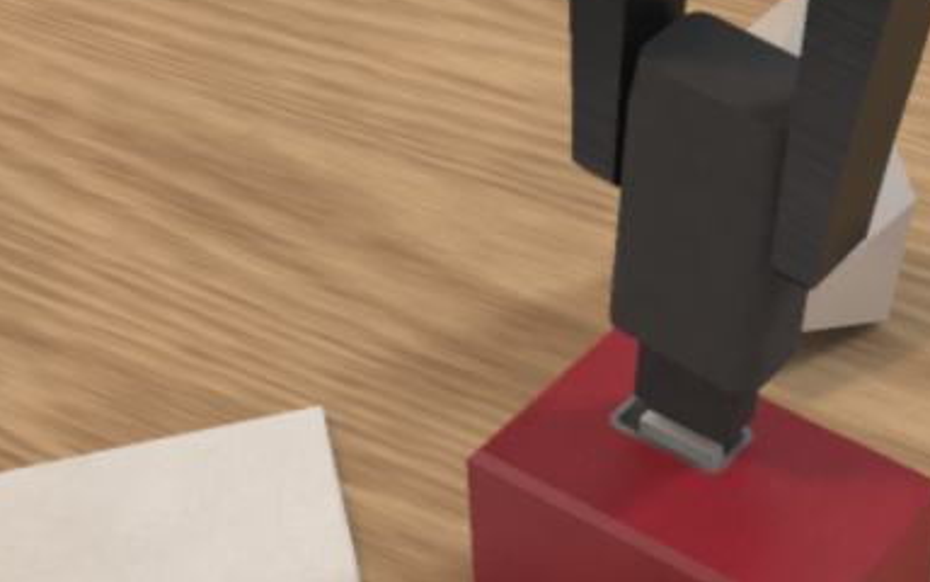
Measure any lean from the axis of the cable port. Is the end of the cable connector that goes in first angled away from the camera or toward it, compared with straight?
away
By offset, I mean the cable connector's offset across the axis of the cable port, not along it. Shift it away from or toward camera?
Toward
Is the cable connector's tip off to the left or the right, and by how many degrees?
The left, 4°
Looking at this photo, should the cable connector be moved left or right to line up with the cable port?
It should be moved left.
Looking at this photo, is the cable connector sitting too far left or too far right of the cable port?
It's sitting too far right.
